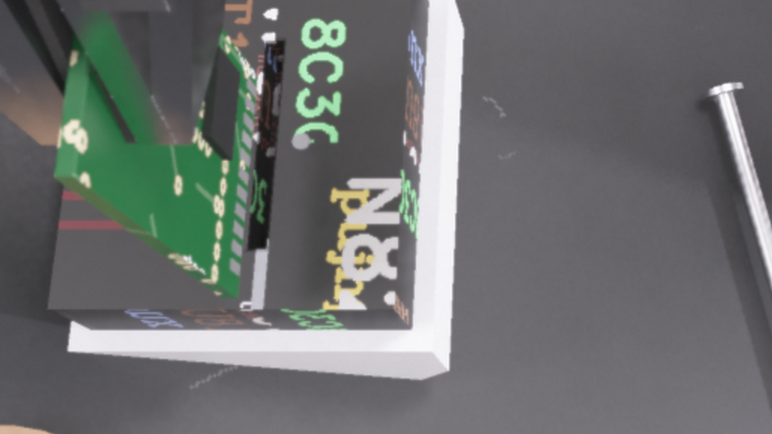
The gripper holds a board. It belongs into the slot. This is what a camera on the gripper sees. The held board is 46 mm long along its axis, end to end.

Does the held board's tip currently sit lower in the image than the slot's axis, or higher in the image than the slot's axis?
lower
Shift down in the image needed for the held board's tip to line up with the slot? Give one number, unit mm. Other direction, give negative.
-8.1
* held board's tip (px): (241, 185)
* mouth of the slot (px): (265, 141)
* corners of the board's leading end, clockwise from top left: (243, 77), (258, 77), (238, 299), (223, 299)
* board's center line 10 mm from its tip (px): (214, 158)
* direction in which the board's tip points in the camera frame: [-0.01, 0.31, 0.95]
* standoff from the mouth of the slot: 9.9 mm
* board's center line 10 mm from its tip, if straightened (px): (214, 158)
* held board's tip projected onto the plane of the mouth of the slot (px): (264, 209)
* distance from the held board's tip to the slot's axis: 8.1 mm
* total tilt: 0 degrees
